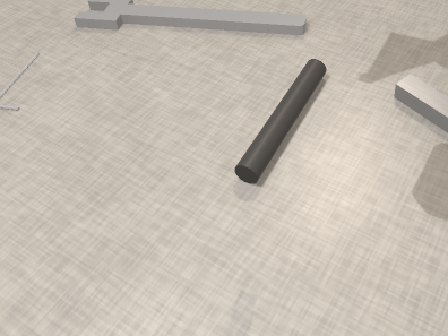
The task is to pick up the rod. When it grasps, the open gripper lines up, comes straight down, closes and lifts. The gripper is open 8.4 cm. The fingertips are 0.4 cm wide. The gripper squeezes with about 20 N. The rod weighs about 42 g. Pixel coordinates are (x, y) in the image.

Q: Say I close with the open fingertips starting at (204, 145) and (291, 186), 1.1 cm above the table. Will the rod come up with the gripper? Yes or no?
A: Yes
